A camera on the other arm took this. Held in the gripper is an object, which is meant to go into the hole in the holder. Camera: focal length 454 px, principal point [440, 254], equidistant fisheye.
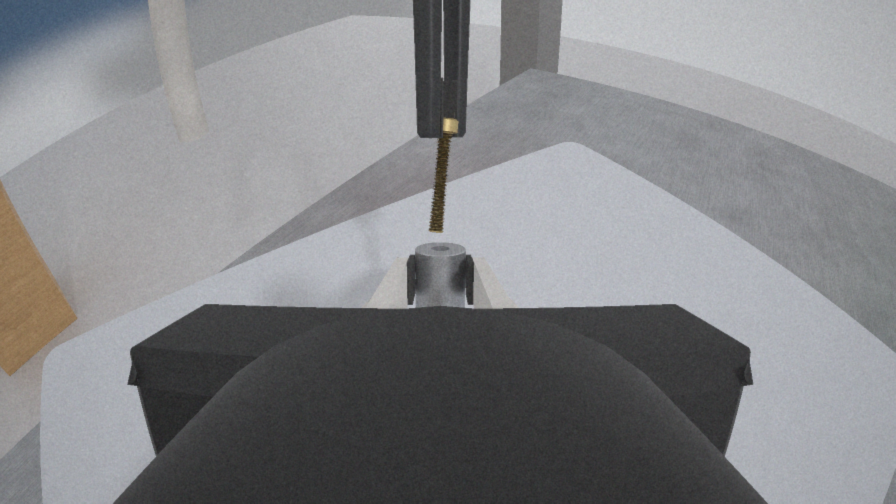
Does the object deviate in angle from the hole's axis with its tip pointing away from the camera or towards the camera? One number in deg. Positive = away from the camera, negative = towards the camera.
-6
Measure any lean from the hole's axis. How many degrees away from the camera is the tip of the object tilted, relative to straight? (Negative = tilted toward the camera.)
-6°
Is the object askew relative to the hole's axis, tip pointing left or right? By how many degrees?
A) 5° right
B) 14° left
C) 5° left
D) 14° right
C
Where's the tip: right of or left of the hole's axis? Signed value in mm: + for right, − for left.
-2
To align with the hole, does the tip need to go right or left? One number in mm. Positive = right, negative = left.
2
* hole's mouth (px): [440, 248]
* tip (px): [435, 231]
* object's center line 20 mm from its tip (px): [440, 179]
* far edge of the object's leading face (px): [435, 230]
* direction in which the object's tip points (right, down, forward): [-0.09, 0.98, 0.18]
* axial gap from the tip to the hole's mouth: 6 mm
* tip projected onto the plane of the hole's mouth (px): [435, 248]
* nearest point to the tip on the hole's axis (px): [440, 232]
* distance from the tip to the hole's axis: 2 mm
